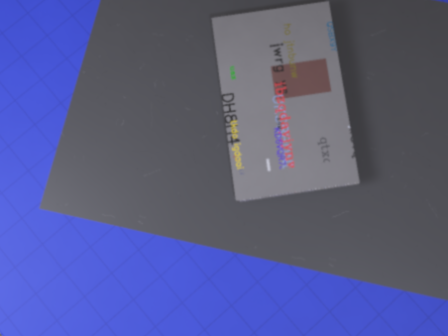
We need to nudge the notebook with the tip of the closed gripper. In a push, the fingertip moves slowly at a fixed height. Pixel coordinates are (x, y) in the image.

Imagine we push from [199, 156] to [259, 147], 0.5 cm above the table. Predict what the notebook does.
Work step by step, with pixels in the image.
In the image, it goes mostly right.
The center of mass is at [283, 99].
The push's line passes below the center of mass.
Pushing right, below the center of mass, turns it counterclockwise.
Answer: It slides, and turns counterclockwise by about 10° (seen from above).
